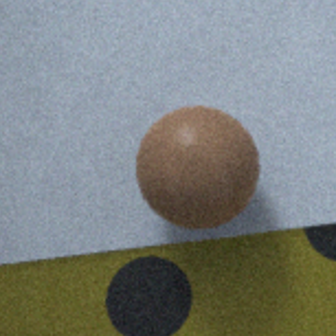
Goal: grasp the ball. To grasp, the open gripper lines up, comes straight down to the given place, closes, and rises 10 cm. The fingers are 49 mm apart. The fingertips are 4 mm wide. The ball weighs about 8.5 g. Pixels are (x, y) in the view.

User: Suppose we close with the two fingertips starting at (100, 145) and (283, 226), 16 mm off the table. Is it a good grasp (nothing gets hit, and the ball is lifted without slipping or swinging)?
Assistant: Yes
